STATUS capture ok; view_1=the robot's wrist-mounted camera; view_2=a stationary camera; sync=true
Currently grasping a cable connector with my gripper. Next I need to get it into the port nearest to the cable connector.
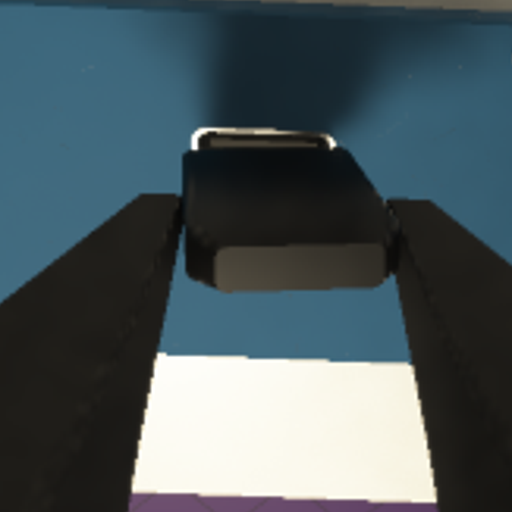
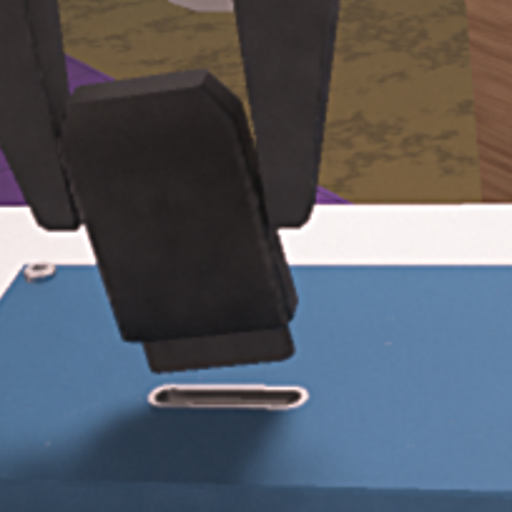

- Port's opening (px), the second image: [227, 396]
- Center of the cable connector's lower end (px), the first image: [262, 158]
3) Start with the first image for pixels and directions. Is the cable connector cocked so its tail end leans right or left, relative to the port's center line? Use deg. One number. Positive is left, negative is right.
-6
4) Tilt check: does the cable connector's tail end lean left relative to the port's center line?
No
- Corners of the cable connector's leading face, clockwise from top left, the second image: [155, 359], [297, 344], [291, 361], [148, 376]
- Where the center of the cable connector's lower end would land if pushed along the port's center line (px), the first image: [263, 146]
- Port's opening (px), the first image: [263, 146]
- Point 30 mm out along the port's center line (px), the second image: [203, 225]
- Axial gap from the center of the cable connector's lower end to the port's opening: 6.5 mm
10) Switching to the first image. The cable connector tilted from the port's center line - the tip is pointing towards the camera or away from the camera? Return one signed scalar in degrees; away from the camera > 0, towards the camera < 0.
5
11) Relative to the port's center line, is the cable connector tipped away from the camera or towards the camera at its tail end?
Towards
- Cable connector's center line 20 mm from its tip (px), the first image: [275, 194]
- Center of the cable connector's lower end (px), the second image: [222, 360]
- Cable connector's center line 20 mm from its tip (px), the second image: [189, 252]
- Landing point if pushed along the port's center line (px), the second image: [227, 396]
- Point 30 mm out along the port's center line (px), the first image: [259, 213]
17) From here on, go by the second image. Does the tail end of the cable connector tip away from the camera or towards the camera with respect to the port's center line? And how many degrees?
2 deg towards
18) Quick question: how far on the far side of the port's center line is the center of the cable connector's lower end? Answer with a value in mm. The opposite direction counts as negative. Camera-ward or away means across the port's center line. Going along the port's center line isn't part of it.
0.0
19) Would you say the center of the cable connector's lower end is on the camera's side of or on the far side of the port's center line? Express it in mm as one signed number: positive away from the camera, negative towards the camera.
0.0
